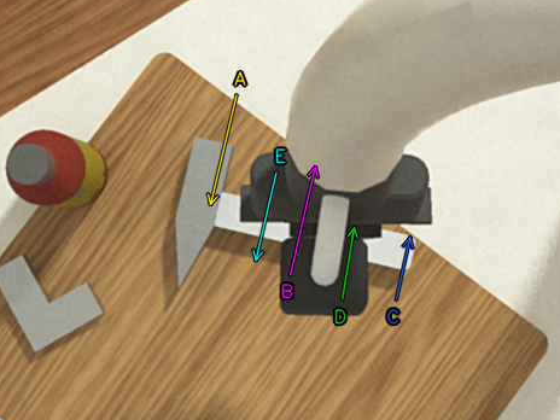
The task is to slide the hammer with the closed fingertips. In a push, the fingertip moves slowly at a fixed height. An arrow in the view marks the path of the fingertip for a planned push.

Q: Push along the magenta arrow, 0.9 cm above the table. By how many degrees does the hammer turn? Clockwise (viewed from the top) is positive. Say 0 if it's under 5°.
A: -49
